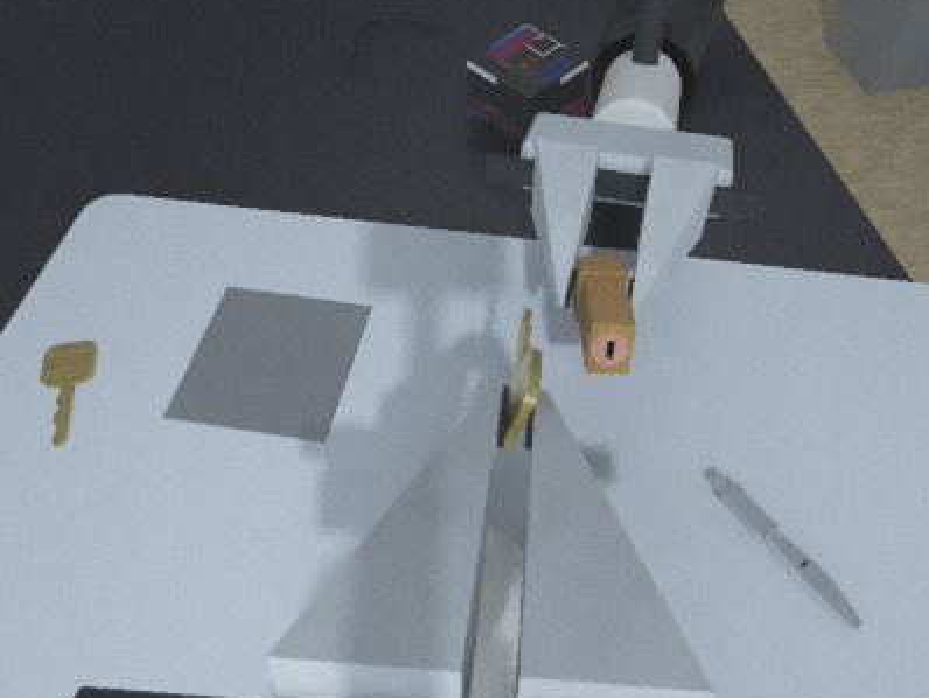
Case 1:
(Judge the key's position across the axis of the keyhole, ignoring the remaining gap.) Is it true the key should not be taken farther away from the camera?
No

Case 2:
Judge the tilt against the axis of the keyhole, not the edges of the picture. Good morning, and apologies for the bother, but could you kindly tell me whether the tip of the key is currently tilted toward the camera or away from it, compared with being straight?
Away

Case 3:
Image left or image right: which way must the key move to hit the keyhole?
Image right

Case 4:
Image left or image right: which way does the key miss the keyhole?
Image left

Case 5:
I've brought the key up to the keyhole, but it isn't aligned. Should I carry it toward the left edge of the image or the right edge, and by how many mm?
The right edge, 25.2 mm

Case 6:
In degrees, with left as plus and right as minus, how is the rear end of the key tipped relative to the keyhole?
+3°

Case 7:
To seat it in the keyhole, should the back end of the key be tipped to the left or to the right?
right

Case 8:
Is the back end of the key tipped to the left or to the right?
left
